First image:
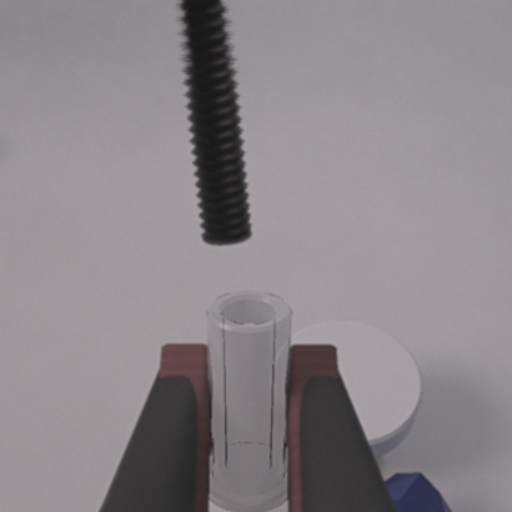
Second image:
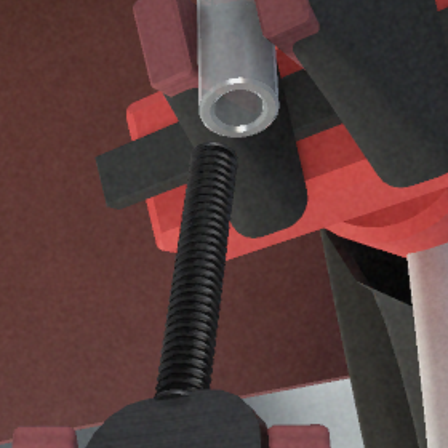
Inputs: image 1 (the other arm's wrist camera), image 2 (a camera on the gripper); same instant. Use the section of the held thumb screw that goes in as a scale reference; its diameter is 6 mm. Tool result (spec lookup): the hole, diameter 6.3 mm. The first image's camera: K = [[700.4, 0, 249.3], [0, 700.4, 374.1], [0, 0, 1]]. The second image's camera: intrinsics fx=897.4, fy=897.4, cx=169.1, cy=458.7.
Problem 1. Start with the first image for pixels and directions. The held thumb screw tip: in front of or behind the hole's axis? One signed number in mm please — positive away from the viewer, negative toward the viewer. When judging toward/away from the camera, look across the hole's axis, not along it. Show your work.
The first image: tip at [227, 238], hole at [249, 308]
The second image: tip at [214, 157], hole at [238, 111]
Let g be the gap along the axis, d the offset away from the first image's camera, and s the offset to the right in the first image
s ≈ -2.5 mm
In the first image it looks 8.0 mm out along the axis: 0.88 g + 0.47 d + 0.01 s = 8.0
In the second image it looks 5.1 mm out along the axis: 0.72 g - 0.62 d - 0.29 s = 5.1
Solving: g = 8.0 mm, d = 2.2 mm
=> 2.2
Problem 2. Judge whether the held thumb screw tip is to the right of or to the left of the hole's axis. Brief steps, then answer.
Tip at [227, 238], hole at [249, 308]
Gap along the axis ≈ 7.9 mm
Pushed straight in, it lands at [228, 299]
Its miss has a component of 21.0 px to the left
Scale that way ≈ 8.36 px/mm
Offset = 21.0 / 8.36 = 2.5 mm
=> left
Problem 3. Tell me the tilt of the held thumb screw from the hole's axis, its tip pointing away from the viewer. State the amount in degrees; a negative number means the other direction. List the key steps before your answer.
If it were straight, the held thumb screw would be seen about 67° from end-on
It's seen about 73° from end-on
Its tail end leans 73 - 67 = 6° away from the viewer, so its tip points toward the viewer
=> -6
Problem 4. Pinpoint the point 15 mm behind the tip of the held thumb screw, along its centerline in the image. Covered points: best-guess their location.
[212, 99]
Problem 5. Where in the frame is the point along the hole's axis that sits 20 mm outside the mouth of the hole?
[250, 135]
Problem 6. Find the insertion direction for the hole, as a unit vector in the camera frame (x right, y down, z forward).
[0.00, 0.83, 0.55]
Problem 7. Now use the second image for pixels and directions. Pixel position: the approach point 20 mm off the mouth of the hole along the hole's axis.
[244, 242]
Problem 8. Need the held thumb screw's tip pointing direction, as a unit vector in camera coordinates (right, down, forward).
[0.12, -0.90, 0.41]
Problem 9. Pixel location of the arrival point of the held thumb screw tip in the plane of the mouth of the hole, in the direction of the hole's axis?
[213, 107]
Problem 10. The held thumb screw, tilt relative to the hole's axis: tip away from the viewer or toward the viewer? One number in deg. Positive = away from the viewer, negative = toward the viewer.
3
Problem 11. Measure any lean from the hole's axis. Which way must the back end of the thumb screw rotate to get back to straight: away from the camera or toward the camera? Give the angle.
Away from the camera, 3°
